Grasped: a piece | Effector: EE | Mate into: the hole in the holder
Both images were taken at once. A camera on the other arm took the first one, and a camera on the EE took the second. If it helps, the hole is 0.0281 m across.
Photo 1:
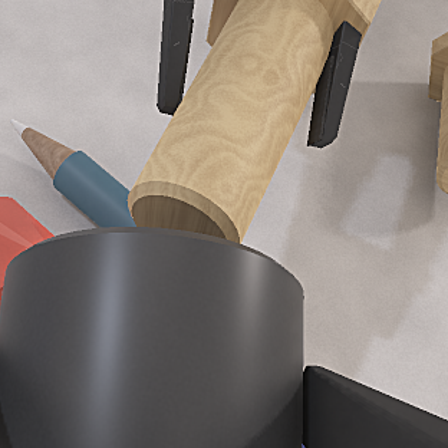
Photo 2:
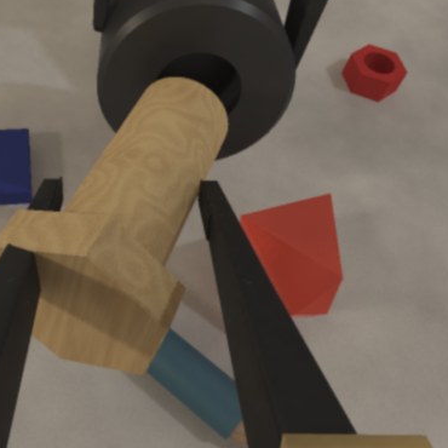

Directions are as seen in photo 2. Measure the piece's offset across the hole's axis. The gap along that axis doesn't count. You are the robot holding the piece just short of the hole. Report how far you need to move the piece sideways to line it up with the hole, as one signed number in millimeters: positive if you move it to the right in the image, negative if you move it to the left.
+5 mm
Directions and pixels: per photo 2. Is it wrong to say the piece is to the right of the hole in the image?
Yes
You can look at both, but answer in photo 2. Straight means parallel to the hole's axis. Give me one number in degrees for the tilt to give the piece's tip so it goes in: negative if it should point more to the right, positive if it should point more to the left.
+21°
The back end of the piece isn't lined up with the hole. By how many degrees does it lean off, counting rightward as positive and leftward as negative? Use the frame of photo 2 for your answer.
-21°
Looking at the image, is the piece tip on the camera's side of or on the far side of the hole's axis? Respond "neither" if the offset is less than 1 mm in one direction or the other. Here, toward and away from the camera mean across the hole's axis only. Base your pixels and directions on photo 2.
camera's side
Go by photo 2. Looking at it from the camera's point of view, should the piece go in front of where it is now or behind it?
behind
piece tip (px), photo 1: (178, 231)
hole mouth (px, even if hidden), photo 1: (152, 286)
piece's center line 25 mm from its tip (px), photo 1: (221, 149)
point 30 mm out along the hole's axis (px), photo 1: (162, 165)
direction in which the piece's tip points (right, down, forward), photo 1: [-0.43, 0.85, -0.32]
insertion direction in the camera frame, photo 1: [-0.08, 0.97, -0.25]
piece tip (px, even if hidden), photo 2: (184, 114)
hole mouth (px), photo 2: (197, 91)
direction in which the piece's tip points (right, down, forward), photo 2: [0.38, -0.66, 0.65]
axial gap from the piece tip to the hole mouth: 14 mm
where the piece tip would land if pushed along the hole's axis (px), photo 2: (182, 88)
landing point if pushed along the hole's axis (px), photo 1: (174, 288)
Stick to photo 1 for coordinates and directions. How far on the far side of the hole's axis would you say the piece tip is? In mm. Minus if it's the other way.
0
